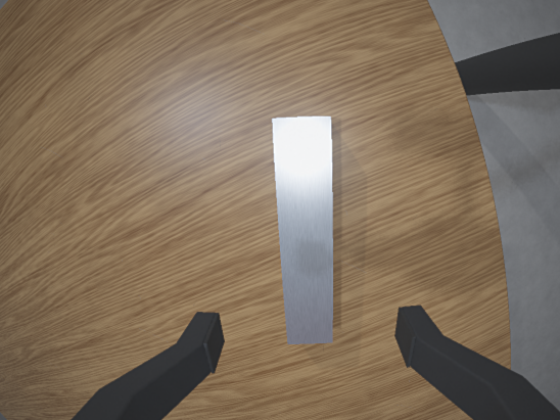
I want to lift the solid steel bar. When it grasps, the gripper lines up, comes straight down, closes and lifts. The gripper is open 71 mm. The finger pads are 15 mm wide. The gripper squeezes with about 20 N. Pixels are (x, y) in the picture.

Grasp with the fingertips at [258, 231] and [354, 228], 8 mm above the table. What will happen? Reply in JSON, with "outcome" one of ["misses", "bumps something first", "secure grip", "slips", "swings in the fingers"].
{"outcome": "secure grip"}
